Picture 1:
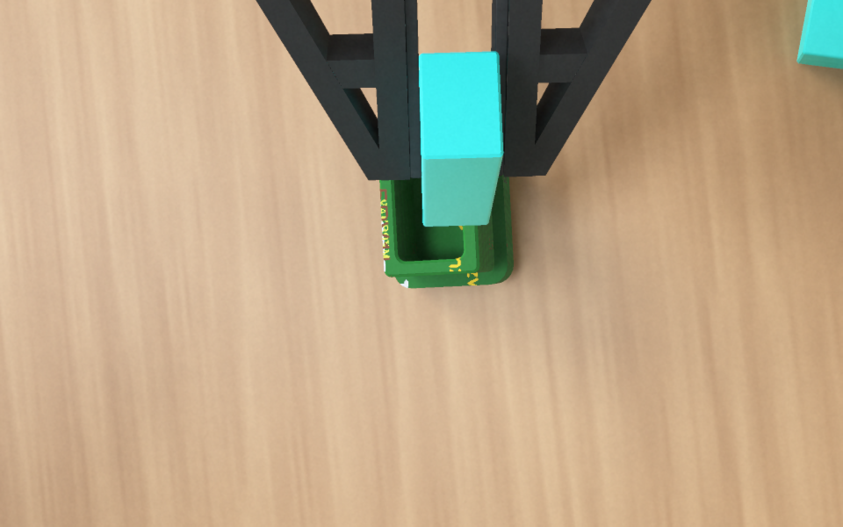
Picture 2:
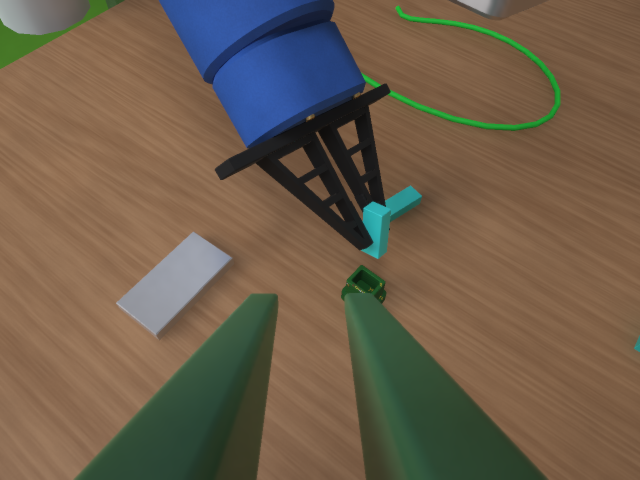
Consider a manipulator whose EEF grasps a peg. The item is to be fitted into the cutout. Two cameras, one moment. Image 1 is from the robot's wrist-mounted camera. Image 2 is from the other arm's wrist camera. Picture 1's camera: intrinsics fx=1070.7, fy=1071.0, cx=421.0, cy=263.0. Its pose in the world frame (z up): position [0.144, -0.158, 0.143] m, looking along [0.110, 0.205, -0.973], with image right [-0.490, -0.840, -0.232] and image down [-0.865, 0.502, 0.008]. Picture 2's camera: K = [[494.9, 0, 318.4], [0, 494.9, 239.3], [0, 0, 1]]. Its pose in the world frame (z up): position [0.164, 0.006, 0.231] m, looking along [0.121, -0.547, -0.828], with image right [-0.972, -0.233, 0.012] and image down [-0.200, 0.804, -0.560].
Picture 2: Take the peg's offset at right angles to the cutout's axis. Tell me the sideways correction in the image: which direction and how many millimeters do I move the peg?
Left, 1.1 mm
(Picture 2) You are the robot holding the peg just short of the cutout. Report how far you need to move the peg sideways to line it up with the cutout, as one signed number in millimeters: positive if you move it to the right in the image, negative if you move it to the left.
-1.1 mm
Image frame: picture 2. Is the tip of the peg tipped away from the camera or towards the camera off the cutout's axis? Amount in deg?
Towards, 18°
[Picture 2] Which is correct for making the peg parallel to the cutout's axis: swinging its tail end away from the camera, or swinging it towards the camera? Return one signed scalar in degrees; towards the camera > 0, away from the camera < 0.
18
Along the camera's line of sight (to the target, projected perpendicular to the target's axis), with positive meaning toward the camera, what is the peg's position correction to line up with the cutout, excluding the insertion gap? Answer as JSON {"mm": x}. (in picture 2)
{"mm": 8.2}
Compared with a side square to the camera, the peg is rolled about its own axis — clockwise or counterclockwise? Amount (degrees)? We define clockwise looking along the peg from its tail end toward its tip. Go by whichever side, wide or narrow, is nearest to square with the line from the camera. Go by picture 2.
Clockwise, 32°
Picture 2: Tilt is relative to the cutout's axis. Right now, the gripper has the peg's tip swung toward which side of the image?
Right
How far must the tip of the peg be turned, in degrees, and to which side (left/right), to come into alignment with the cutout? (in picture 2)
5 degrees, left
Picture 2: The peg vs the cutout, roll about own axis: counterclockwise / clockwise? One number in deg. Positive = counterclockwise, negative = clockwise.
0
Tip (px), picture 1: [454, 182]
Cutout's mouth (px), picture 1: [428, 215]
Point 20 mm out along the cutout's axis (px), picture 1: [392, 209]
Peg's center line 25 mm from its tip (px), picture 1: [460, 111]
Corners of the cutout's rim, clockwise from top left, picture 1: [392, 172], [459, 167], [463, 258], [397, 261]
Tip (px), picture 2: [373, 251]
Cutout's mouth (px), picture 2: [366, 281]
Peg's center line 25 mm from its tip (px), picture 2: [377, 212]
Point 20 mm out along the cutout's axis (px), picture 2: [369, 261]
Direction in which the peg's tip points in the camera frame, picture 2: [0.00, 0.79, 0.61]
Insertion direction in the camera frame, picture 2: [-0.01, 0.56, 0.83]
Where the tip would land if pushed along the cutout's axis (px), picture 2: [370, 268]
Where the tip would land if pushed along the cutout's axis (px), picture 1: [480, 190]
